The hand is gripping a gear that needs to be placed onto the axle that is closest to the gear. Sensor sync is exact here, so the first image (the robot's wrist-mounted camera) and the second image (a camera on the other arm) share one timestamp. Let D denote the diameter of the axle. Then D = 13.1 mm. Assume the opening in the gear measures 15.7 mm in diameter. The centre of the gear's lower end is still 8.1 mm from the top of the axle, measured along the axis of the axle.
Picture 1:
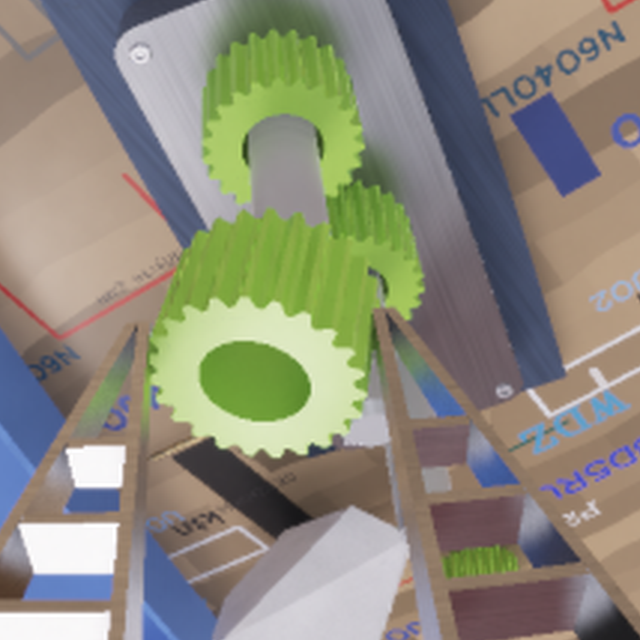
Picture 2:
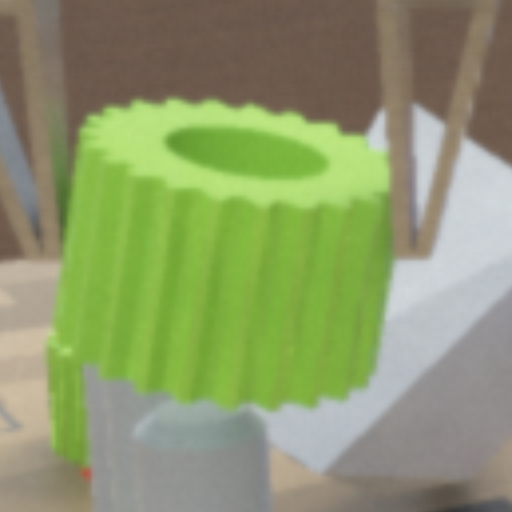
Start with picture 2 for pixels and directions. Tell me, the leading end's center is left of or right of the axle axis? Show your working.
Leading end at (215, 347), axle at (199, 408)
Gap along the axis ≈ 8.1 mm
Pushed straight on, it lands at (220, 427)
Its miss has a component of 19.5 px right
Scale that way ≈ 10.43 px/mm
Offset = 19.5 / 10.43 = 1.9 mm
So: Right
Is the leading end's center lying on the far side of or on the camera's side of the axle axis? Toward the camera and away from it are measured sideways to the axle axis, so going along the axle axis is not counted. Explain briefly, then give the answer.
Picture 2: leading end at (215, 347), axle at (199, 408)
Picture 1: leading end at (277, 291), axle at (296, 283)
Let g be the gap along the axis, d the offset away from picture 2's camera, and s the offset to the right in picture 2
s ≈ 1.9 mm
In picture 2 it looks 5.7 mm out along the axis: 0.95 g + 0.31 d = 5.7
In picture 1 it looks 1.0 mm out along the axis: 0.66 g + 0.74 d + 0.14 s = 1.0
Solving: g = 8.0 mm, d = -6.1 mm
So: Camera's side
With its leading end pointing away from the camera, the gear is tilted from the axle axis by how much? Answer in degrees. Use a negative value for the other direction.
4
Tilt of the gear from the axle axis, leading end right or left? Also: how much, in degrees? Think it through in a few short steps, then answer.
Leading end at (215, 347)
10 mm back along its center line: (231, 248)
If it were straight, that would be at (209, 245)
The difference has a component of 21.5 px right
At about 10.68 px/mm, that's 21.5 / 10.68 = 2.0 mm
Its rear end leans asin(2.0 / 10) = 12° that way, so its leading end points left
So: Left, 12°
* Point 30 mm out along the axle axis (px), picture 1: (311, 424)
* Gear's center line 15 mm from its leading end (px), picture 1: (260, 359)
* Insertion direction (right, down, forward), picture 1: [-0.06, -0.57, 0.82]
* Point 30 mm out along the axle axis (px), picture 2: (181, 109)
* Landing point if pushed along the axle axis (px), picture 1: (274, 257)
